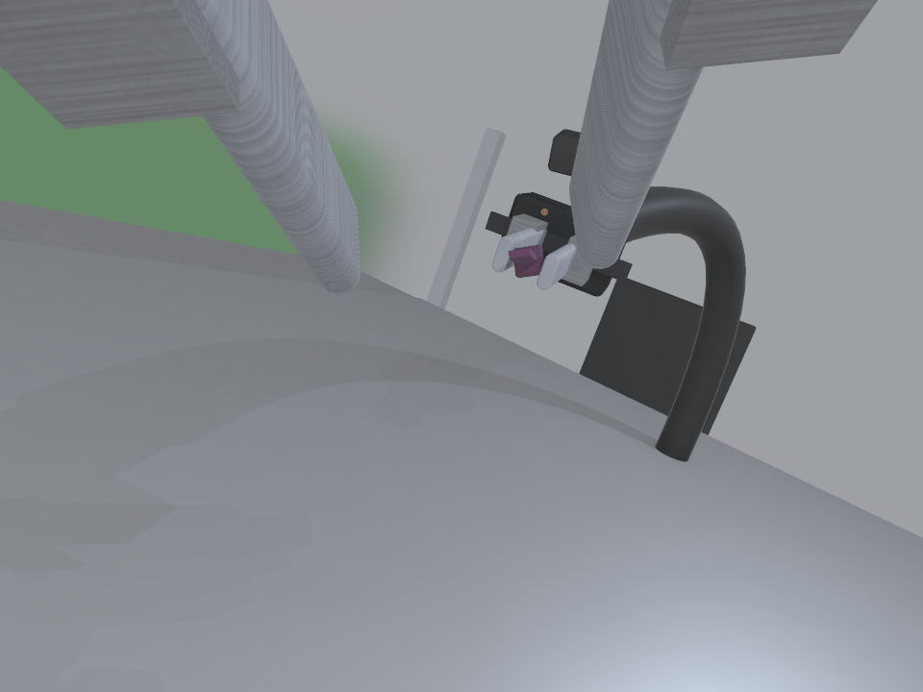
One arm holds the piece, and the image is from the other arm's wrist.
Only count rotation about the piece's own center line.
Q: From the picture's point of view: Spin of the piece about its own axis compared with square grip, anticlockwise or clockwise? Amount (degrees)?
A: 29° anticlockwise
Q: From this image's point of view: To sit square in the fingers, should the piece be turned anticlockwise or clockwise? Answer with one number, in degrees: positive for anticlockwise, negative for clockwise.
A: -29
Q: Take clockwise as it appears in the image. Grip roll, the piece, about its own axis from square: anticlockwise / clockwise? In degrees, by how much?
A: 29° anticlockwise
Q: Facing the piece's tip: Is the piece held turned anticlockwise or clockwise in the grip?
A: anticlockwise
